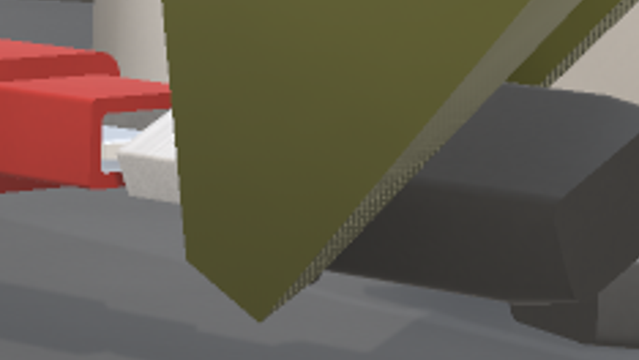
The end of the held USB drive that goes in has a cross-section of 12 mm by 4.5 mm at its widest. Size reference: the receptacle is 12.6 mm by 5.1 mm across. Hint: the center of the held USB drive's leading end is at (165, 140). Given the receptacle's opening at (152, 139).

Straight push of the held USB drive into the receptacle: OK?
No. Roll the held USB drive 26° clockwise, as seen from its back end. Then guide it straight in.
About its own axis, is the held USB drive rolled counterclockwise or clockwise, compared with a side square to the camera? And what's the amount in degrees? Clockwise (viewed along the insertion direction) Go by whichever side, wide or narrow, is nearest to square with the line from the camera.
counterclockwise, 35°
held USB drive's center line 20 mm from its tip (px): (346, 166)
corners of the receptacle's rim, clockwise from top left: (102, 114), (203, 105), (201, 163), (100, 173)
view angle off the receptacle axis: 48°
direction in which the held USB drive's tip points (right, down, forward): [-0.63, -0.10, 0.77]
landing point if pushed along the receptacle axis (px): (154, 138)
